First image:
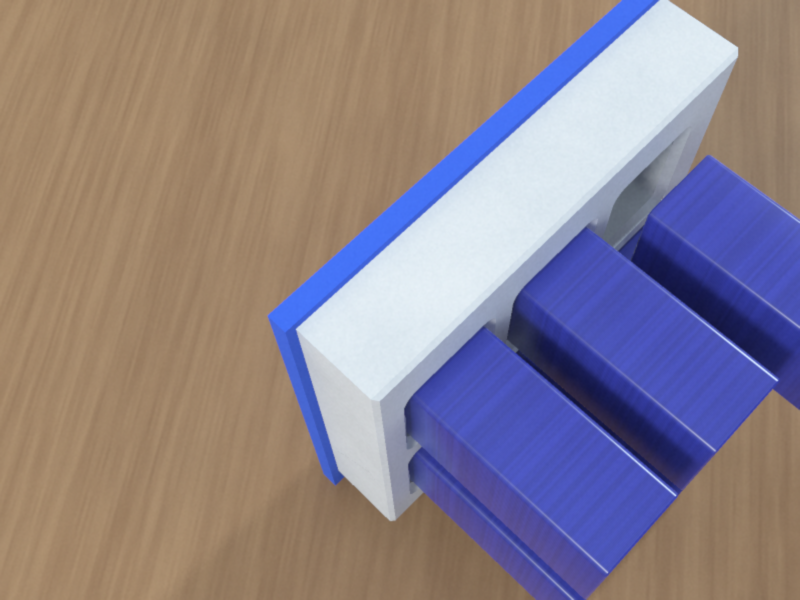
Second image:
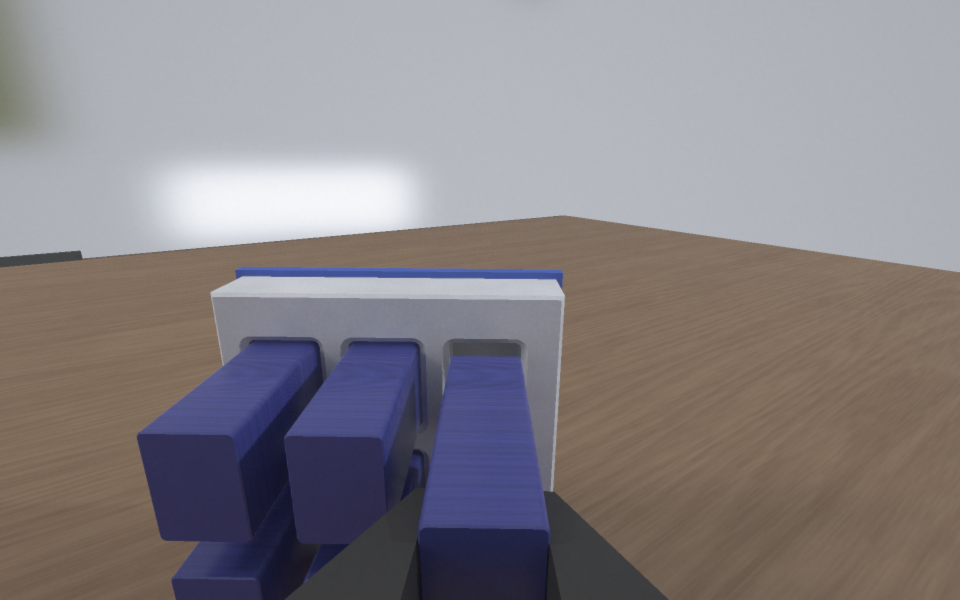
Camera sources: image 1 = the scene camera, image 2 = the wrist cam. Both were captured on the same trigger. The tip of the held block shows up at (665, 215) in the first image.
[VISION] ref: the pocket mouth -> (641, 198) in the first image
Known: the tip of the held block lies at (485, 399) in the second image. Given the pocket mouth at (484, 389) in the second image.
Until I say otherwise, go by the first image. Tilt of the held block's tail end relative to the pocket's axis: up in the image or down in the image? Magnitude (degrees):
0°

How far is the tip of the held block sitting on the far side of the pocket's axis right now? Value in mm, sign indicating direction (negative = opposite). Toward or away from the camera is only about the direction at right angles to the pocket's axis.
0.1

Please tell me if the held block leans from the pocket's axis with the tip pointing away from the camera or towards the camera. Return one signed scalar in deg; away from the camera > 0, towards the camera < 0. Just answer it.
0
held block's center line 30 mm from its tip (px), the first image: (775, 299)
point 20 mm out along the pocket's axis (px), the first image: (712, 252)
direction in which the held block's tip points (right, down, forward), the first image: [-0.71, -0.63, 0.31]
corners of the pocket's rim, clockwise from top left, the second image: (448, 344), (521, 345), (518, 431), (449, 430)
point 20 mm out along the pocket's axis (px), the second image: (483, 423)
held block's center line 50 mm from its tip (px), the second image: (484, 523)
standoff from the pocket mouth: 6.7 mm
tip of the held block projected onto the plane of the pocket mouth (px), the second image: (485, 389)
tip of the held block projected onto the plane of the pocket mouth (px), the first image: (641, 197)
